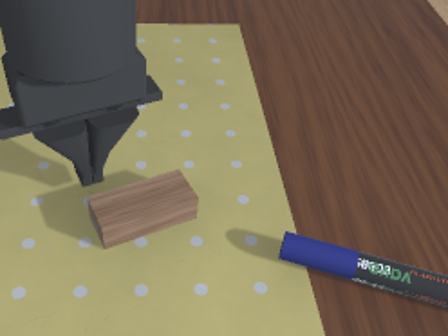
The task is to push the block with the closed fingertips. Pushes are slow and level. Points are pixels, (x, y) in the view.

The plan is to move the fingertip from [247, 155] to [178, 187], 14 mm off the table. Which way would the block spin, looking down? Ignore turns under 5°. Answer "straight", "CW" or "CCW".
straight
